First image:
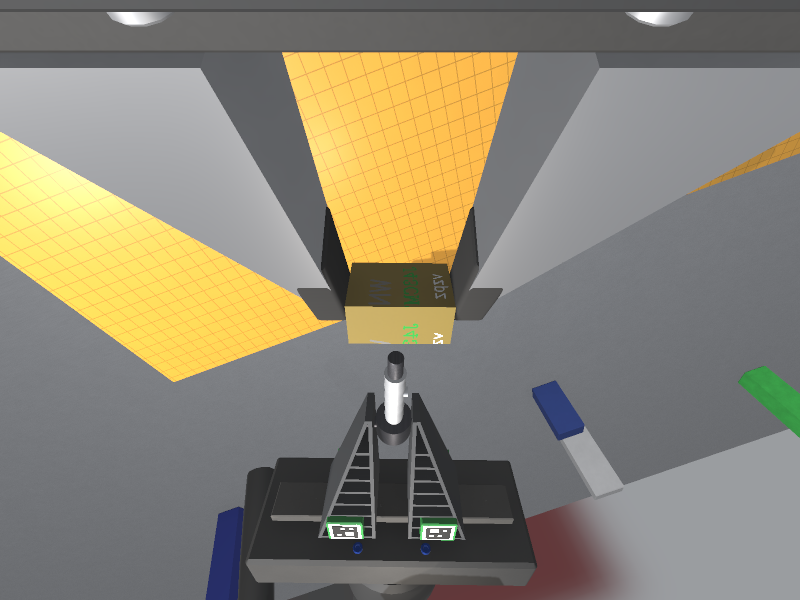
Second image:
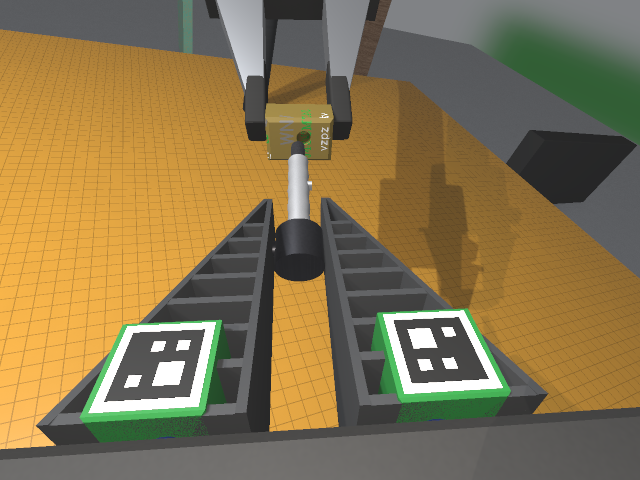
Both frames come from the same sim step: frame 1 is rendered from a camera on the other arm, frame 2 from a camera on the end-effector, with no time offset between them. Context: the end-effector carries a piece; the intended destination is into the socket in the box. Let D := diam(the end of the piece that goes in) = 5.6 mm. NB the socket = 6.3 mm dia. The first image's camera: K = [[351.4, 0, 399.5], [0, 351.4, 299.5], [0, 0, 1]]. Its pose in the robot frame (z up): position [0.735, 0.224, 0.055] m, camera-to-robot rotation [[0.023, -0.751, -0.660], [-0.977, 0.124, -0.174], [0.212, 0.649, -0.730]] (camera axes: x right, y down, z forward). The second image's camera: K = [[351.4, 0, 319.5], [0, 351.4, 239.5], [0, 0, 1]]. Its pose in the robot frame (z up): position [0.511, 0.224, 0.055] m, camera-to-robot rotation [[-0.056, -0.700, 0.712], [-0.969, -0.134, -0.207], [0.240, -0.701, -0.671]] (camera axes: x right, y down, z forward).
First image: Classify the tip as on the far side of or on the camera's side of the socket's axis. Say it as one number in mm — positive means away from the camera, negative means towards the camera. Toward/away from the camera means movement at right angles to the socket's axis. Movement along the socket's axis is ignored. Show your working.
The first image: tip at [395, 357], socket at [405, 326]
The second image: tip at [297, 146], socket at [303, 138]
Let g be the gap along the axis, d the offset away from the first image's camera, and s the offset to the right in the first image
s ≈ -2.7 mm
In the first image it looks 10.3 mm out along the axis: 0.71 g - 0.7 d - 0.01 s = 10.3
In the second image it looks 3.2 mm out along the axis: 0.46 g + 0.89 d + 0.03 s = 3.2
Solving: g = 12.0 mm, d = -2.5 mm
Answer: -2.5
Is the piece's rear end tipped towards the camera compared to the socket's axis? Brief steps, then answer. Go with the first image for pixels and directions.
Tip at [395, 357]
50 mm back along its center line: [393, 418]
If it were straight, that would be at [394, 435]
The difference has a component of 15.9 px away from the camera
At about 2.13 px/mm, that's 15.9 / 2.13 = 7.5 mm
Its rear end leans asin(7.5 / 50) = 9° that way, so its tip points towards the camera
Answer: No
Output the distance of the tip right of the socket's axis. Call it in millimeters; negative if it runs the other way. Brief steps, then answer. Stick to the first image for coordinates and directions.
Tip at [395, 357], socket at [405, 326]
Gap along the axis ≈ 12.0 mm
Pushed straight in, it lands at [396, 332]
Its miss has a component of 8.6 px left
Scale that way ≈ 3.2 px/mm
Offset = 8.6 / 3.2 = 2.7 mm
Answer: -2.7
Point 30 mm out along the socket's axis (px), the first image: [402, 384]
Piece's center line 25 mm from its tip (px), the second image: [298, 188]
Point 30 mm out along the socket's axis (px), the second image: [305, 175]
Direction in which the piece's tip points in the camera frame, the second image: [-0.05, -0.78, 0.62]
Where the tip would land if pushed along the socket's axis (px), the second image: [297, 133]
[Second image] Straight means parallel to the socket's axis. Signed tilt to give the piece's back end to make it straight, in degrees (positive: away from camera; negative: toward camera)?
-9°
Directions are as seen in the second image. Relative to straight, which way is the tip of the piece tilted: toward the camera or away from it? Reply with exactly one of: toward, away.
toward
